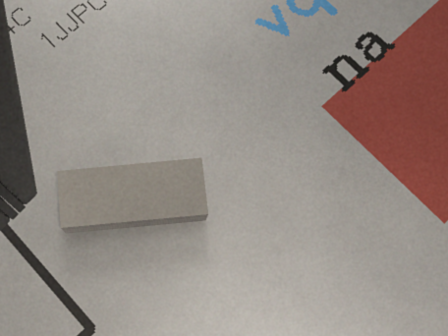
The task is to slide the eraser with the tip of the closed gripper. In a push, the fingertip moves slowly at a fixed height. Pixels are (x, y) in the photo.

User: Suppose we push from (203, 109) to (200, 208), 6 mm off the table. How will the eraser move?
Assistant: It slides, and turns clockwise by about 35° (seen from above).
